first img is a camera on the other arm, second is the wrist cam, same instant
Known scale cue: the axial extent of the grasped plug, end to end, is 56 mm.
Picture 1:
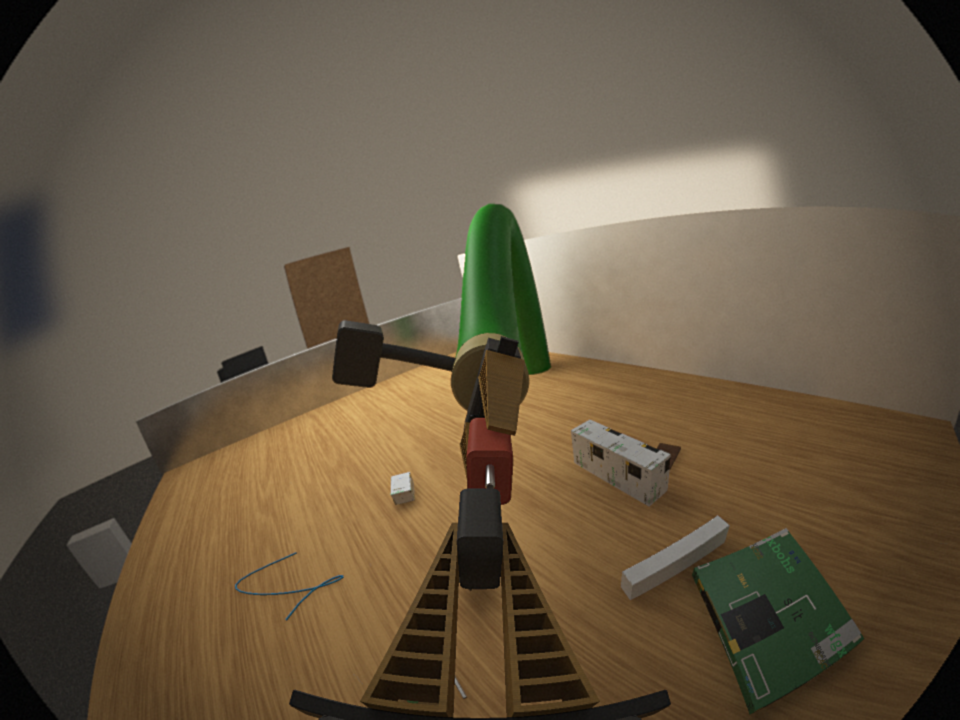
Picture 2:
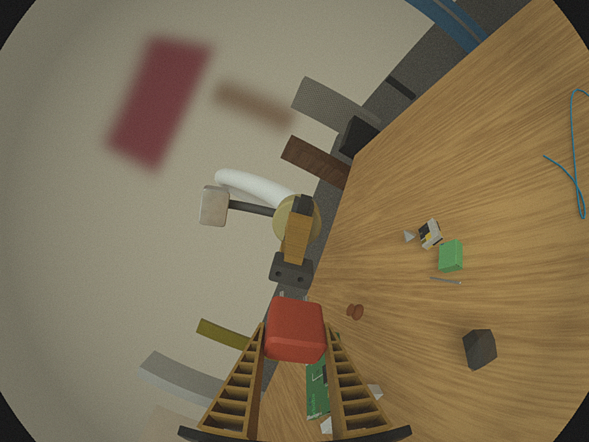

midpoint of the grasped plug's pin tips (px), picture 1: (489, 502)
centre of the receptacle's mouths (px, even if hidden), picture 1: (478, 516)
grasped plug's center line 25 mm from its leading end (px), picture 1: (489, 472)
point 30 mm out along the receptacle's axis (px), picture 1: (478, 473)
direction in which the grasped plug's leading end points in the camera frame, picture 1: [-0.02, 0.30, -0.95]
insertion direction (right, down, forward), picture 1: [0.00, 0.36, -0.93]
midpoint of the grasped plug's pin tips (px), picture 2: (294, 295)
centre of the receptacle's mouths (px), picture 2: (289, 276)
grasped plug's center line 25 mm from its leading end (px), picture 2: (294, 317)
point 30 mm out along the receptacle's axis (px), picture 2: (286, 299)
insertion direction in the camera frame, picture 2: [0.06, -0.32, 0.95]
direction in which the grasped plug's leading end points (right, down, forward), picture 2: [0.00, -0.36, 0.93]
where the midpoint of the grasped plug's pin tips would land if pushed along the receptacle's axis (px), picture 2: (295, 283)
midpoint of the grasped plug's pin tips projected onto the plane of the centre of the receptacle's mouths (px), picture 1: (490, 526)
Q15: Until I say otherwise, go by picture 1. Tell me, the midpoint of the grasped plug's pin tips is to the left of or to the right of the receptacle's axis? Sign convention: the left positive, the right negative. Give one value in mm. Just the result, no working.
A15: -5.3
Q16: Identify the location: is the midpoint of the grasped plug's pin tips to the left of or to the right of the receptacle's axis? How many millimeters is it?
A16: 5.3 mm right
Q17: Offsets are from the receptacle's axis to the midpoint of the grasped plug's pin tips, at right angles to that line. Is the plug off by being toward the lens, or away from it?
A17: Away from the lens, 6.5 mm.
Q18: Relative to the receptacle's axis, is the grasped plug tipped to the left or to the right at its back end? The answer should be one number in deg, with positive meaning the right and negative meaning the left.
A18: +1
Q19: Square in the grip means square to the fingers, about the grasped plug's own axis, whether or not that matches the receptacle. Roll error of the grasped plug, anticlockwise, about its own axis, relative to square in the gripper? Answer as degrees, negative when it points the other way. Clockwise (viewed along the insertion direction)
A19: -15
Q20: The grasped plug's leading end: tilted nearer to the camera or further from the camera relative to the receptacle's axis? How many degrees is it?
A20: 4° nearer
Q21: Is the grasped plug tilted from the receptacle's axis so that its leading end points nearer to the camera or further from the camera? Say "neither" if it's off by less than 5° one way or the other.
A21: neither
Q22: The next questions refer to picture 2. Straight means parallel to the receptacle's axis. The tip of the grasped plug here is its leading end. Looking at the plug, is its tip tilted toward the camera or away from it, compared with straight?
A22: toward
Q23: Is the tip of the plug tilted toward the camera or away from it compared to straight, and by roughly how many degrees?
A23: Toward the camera, 2°
